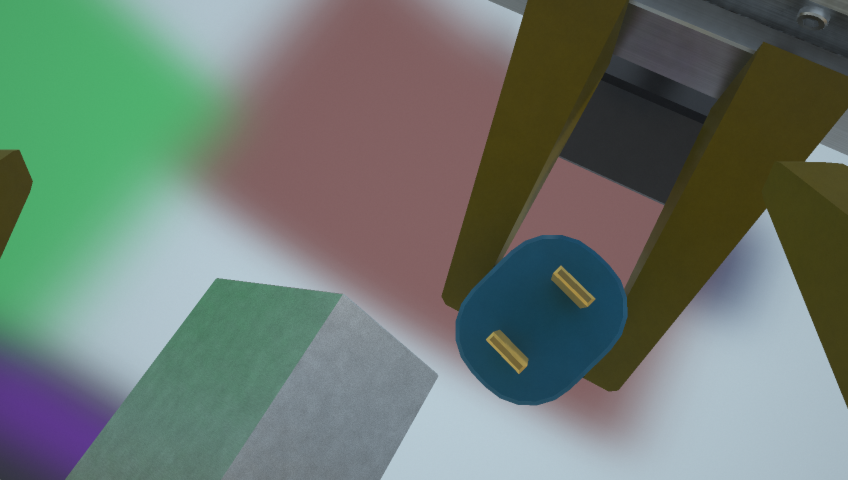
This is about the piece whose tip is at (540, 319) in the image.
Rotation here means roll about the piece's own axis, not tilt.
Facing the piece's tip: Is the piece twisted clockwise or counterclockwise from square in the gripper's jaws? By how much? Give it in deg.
Clockwise, 17.8°
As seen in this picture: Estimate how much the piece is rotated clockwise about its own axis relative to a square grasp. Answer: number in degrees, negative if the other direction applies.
17.8
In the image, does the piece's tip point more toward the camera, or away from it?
Toward
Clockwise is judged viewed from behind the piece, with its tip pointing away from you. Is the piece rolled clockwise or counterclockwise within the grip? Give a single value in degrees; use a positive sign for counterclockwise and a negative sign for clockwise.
17.8
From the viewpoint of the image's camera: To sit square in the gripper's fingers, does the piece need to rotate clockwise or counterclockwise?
Counterclockwise
